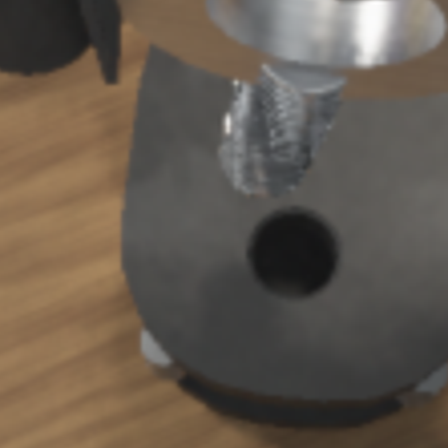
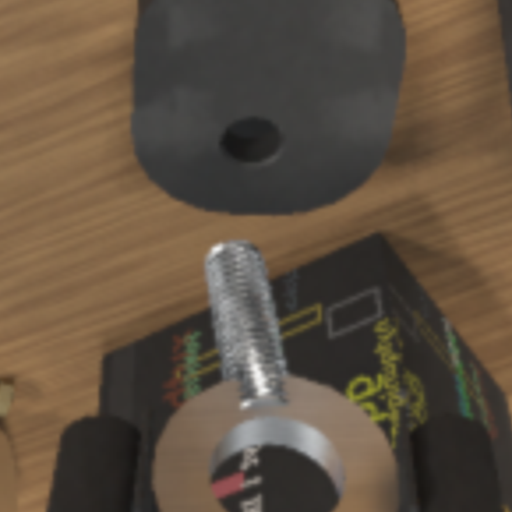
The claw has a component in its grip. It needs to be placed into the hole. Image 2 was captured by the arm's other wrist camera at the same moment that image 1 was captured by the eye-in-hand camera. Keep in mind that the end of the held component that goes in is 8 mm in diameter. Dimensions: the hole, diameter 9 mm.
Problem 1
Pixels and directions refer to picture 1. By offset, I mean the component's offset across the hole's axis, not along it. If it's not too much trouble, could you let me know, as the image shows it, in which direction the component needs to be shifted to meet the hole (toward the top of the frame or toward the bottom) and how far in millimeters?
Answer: Toward the bottom of the frame, 2.1 mm

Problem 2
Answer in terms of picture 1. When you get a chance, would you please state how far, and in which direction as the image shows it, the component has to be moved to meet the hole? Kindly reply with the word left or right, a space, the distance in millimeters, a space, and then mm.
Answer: right 3.5 mm

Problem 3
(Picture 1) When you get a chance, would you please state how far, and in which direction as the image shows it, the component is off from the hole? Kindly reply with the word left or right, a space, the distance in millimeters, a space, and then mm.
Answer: left 3.5 mm

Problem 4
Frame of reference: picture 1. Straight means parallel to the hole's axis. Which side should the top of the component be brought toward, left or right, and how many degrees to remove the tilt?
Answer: Left, 6°

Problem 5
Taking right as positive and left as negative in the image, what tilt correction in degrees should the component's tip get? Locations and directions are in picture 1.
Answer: 6°

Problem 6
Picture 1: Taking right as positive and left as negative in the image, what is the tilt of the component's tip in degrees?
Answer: -6°
